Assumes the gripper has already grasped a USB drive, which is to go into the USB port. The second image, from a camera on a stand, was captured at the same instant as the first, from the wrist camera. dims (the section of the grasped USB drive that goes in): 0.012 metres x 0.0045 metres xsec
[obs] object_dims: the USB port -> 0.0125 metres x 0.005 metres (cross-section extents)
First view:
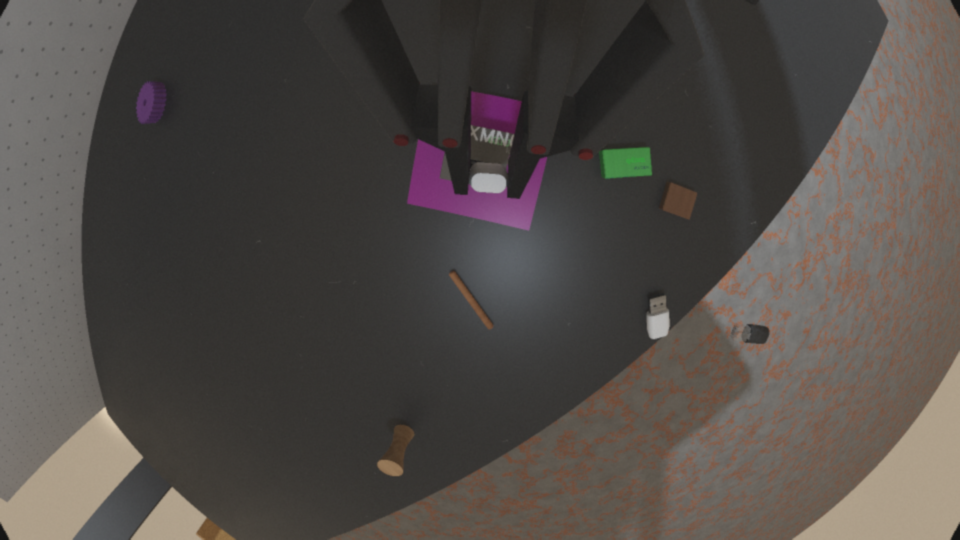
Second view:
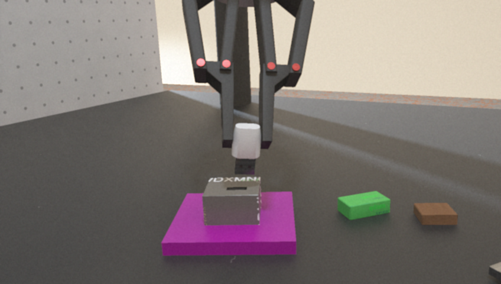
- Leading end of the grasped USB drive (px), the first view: x=488, y=167
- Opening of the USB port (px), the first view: x=479, y=165
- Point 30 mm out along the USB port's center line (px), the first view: x=472, y=167
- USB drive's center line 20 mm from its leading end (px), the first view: x=488, y=176
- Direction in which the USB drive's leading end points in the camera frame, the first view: [0.02, -0.49, 0.87]
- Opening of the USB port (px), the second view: x=236, y=188
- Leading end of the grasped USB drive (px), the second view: x=244, y=173
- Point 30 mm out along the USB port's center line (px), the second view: x=234, y=141
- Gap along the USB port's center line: 1.0 cm
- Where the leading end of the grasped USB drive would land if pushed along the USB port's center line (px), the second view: x=245, y=187
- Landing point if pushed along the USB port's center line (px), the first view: x=489, y=166
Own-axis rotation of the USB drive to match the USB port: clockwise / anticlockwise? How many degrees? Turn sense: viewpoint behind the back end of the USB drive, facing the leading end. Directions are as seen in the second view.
7.5 degrees clockwise
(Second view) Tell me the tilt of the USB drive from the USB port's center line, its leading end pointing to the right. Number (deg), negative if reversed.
-5.9
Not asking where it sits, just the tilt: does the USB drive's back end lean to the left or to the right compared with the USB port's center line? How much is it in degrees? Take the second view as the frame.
5.9 degrees right
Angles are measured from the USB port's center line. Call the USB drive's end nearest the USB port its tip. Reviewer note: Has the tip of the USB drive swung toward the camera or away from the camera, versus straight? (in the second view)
The tip has swung 9.6° away from the camera.
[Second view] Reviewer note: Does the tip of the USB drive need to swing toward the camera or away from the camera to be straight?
The tip needs to swing 9.6° toward the camera.
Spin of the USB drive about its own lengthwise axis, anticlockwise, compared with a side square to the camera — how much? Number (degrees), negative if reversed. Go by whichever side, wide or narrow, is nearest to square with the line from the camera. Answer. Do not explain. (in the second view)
+5.2
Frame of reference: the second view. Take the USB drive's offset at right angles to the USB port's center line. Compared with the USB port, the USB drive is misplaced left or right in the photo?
Right
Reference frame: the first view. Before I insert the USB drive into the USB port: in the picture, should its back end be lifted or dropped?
Lifted
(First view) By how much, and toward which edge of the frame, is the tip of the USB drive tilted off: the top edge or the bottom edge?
10.1° toward the top edge
